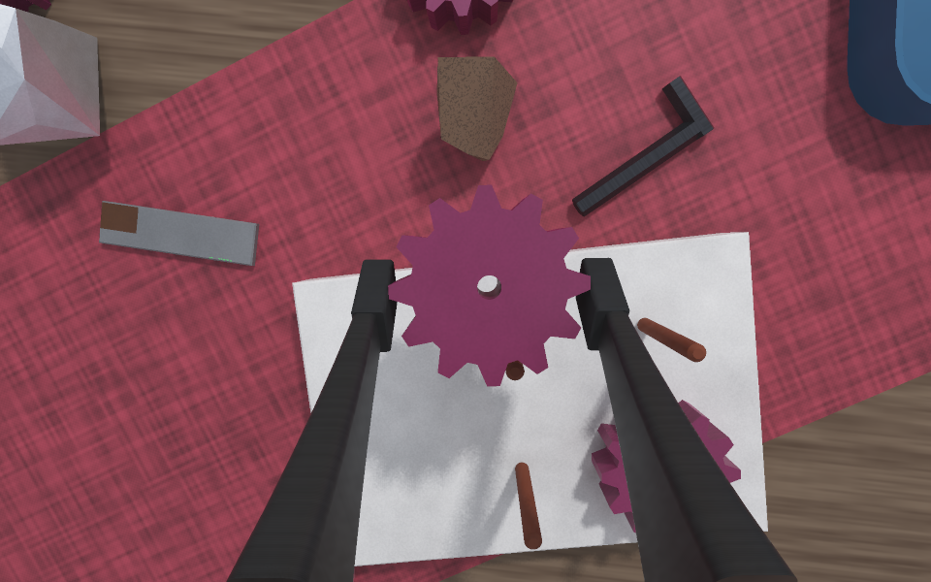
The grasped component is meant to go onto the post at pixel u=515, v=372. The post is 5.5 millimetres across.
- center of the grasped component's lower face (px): [486, 281]
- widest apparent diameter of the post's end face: 10 px
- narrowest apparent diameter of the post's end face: 10 px
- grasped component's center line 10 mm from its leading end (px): [487, 284]
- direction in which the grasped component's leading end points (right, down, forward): [0.00, -0.10, 1.00]
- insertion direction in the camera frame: [0.04, -0.10, 0.99]
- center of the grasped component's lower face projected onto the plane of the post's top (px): [486, 280]
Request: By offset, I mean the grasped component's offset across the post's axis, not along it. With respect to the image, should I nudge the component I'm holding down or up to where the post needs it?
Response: down
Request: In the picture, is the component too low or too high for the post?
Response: It's too high in the picture.
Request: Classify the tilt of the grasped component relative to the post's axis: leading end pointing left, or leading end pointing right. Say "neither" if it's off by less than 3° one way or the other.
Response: neither
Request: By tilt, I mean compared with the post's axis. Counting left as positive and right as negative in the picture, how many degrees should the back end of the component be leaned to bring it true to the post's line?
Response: 2°
